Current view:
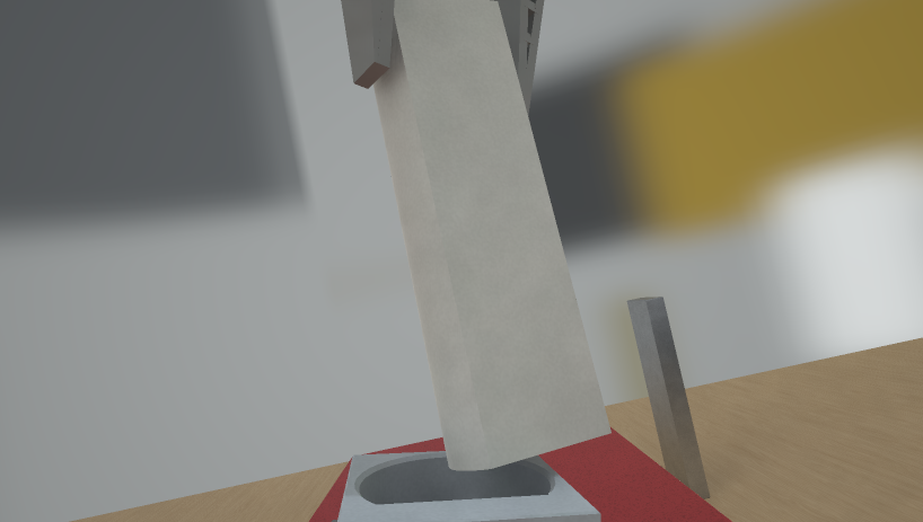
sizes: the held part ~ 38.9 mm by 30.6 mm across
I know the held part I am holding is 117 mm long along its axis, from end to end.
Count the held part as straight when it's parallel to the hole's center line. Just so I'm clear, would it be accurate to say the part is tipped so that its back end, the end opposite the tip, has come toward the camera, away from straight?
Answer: No
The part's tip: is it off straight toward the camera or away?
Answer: Toward, by 7°.
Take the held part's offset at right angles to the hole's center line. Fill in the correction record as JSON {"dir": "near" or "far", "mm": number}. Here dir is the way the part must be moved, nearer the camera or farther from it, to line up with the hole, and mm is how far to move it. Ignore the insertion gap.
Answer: {"dir": "near", "mm": 6.2}
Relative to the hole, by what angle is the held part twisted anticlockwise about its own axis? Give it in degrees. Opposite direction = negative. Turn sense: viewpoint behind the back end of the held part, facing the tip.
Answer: 16
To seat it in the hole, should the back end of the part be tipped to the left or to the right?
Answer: right
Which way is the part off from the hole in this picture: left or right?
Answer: right
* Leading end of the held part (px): [529, 448]
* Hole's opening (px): [454, 478]
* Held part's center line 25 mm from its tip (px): [505, 344]
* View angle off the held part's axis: 82 degrees
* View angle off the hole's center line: 73 degrees
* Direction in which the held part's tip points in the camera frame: [0.21, 0.96, -0.21]
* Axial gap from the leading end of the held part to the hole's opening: 5.0 mm
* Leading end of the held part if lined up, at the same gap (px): [454, 455]
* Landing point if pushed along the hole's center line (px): [529, 470]
